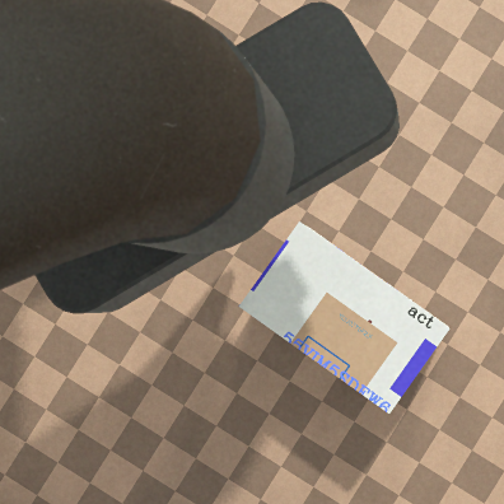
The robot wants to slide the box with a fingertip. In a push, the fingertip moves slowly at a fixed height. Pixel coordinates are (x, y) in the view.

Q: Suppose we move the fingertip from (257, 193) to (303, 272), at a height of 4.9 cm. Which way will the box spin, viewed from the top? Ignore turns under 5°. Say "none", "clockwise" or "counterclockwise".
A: none
